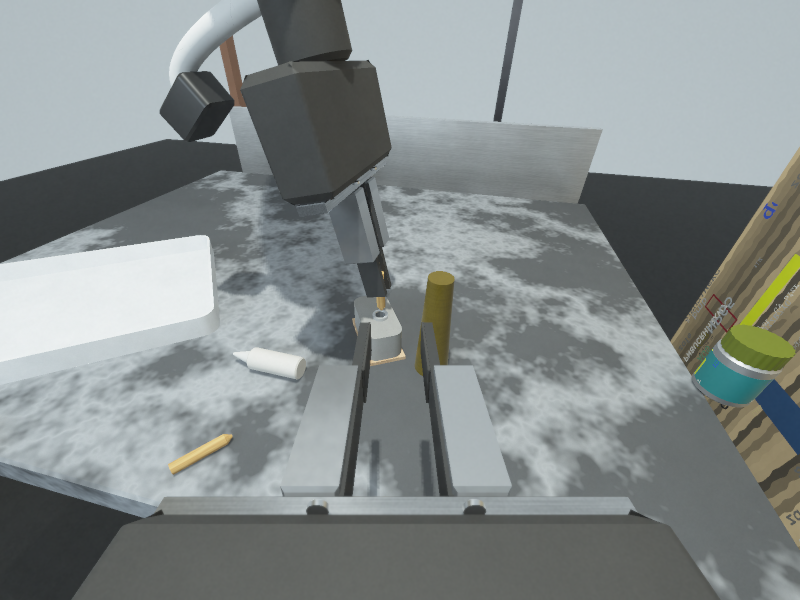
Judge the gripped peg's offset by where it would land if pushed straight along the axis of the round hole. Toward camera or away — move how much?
2.9 mm toward the camera.
